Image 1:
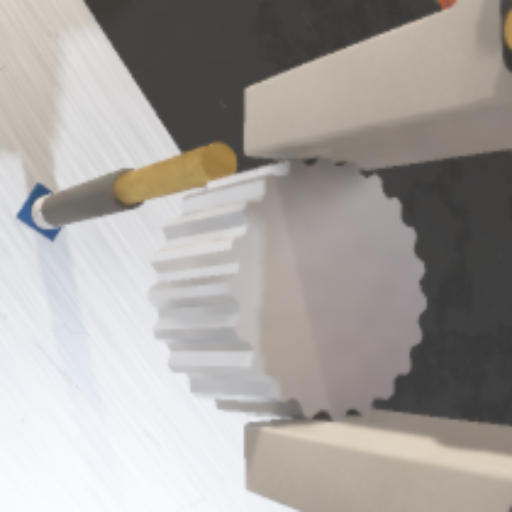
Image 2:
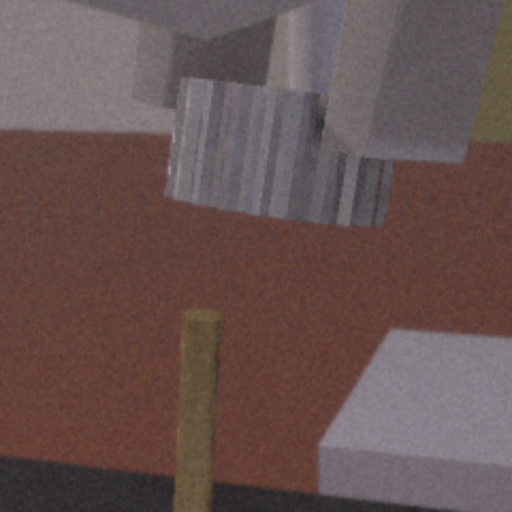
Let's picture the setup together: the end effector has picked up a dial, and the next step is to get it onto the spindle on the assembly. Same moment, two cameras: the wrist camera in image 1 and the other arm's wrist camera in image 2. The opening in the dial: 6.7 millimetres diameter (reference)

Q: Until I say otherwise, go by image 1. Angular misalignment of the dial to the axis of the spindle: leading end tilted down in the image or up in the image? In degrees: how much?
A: 2 deg down
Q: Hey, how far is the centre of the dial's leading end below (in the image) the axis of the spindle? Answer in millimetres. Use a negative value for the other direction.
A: 19.5
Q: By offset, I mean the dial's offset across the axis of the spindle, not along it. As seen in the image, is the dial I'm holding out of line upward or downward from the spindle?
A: downward
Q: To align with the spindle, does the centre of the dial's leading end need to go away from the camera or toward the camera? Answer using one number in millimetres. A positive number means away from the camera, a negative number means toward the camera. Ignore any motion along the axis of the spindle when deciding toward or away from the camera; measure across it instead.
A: 9.6
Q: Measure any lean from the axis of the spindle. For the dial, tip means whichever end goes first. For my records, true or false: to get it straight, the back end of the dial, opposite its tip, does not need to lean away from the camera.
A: True
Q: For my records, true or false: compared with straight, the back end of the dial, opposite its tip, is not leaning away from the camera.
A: False
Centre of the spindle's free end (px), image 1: x=219, y=162
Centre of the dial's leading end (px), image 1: x=250, y=294
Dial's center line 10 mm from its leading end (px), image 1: x=300, y=290
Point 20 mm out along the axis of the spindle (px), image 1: x=281, y=144
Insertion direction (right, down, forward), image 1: [-0.56, 0.08, 0.83]
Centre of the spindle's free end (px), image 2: x=202, y=315
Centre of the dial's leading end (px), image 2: x=274, y=209
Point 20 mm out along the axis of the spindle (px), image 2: x=208, y=194
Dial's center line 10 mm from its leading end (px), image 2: x=284, y=139
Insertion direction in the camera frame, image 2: [-0.04, 0.94, 0.33]
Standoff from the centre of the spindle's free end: 22.9 mm
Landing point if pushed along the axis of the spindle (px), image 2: x=263, y=359
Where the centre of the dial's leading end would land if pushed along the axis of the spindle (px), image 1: x=181, y=293
